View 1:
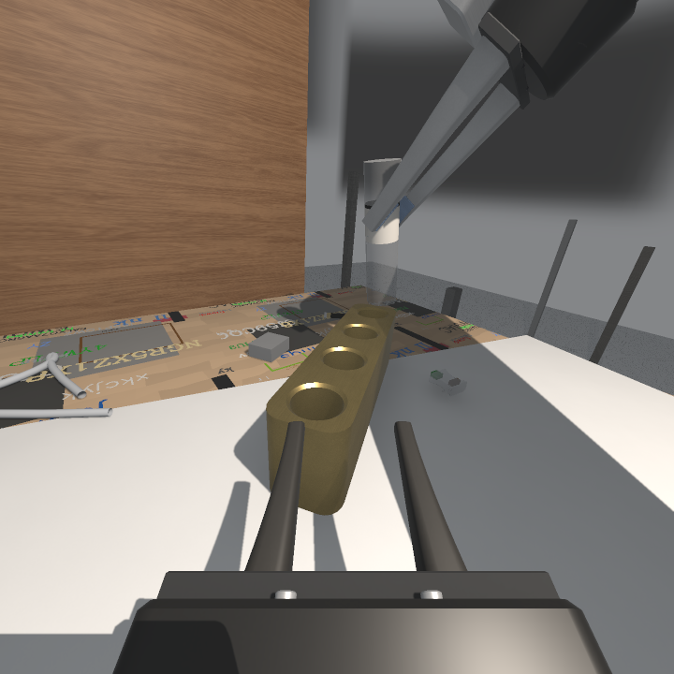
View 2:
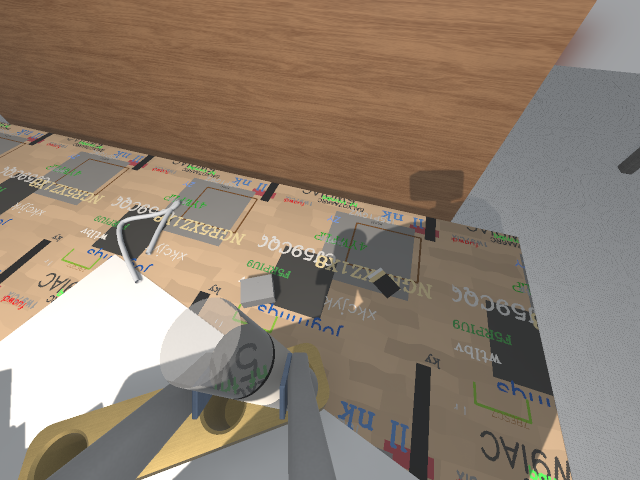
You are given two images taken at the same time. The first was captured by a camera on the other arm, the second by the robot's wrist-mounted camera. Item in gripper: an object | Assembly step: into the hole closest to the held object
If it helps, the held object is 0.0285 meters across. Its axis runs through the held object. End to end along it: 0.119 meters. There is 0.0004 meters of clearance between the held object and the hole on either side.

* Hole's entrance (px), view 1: (372, 312)
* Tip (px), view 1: (381, 300)
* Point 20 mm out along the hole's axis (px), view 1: (374, 293)
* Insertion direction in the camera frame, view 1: [-0.06, 0.91, 0.41]
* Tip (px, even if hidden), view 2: (298, 387)
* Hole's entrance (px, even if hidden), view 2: (293, 380)
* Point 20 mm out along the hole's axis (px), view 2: (291, 376)
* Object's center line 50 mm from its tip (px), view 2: (273, 374)
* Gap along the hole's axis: 13.4 mm
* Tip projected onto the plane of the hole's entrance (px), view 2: (299, 389)
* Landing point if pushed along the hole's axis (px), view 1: (379, 312)
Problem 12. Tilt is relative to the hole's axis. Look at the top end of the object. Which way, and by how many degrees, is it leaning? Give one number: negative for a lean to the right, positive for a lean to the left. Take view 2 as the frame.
+12°
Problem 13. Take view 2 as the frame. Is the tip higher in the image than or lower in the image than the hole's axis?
Lower
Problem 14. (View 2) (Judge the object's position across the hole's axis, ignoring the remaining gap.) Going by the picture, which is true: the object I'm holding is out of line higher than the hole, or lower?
lower
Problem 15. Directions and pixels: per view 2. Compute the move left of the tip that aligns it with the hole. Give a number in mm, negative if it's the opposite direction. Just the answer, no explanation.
4.8
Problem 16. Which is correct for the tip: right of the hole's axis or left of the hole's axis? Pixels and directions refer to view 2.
Right
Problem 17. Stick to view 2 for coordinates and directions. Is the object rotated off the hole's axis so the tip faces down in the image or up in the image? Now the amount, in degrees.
Down, 1°
